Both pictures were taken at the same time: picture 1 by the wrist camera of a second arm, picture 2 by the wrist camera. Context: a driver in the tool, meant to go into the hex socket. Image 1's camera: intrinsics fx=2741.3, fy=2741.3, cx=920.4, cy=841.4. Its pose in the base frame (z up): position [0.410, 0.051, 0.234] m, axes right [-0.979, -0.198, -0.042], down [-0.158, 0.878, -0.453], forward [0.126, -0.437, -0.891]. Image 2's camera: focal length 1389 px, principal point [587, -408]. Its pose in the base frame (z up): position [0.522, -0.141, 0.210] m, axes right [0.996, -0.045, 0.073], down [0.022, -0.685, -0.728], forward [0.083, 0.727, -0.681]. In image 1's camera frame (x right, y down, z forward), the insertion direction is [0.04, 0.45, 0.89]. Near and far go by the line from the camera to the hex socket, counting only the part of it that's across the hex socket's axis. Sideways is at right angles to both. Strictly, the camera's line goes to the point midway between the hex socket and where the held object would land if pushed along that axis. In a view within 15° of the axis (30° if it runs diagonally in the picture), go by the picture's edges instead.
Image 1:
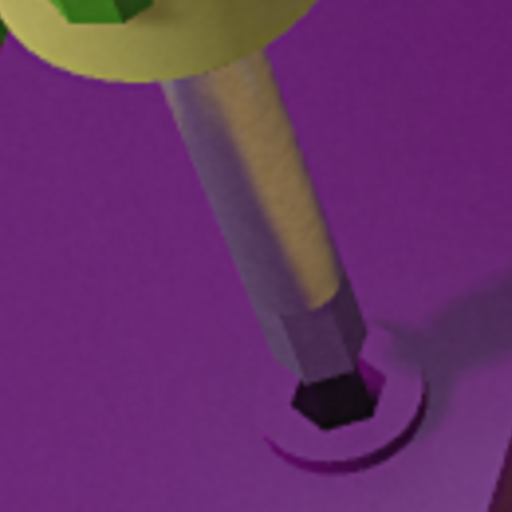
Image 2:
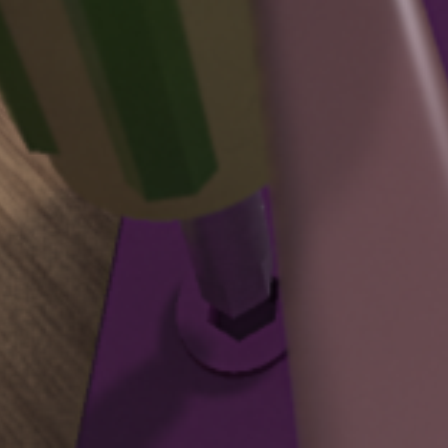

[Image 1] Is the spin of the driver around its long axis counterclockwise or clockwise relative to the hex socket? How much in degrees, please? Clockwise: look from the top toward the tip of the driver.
0°

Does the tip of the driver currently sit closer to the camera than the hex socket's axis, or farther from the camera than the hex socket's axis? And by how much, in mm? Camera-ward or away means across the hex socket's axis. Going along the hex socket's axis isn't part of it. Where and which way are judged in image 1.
0.0 mm
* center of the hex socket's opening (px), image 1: [338, 391]
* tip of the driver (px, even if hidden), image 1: [322, 349]
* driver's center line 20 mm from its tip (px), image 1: [263, 195]
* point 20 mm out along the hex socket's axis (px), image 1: [282, 244]
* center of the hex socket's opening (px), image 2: [244, 300]
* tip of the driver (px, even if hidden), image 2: [238, 280]
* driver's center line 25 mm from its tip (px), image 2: [214, 183]
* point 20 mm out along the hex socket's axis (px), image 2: [225, 228]
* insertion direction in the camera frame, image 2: [-0.07, 0.73, 0.68]
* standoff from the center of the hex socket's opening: 6.0 mm
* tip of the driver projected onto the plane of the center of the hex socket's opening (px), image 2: [243, 301]
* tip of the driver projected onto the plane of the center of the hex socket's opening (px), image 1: [338, 391]
